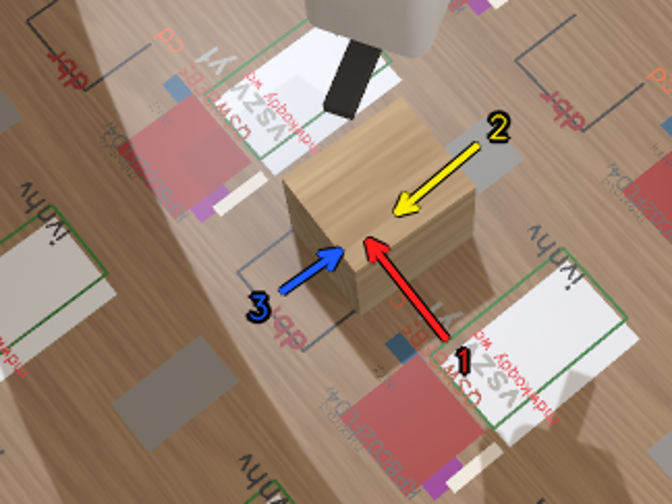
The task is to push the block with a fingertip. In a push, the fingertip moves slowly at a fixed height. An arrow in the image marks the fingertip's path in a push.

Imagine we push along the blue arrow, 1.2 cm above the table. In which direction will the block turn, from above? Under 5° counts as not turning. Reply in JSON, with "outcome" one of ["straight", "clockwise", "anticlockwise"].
{"outcome": "straight"}
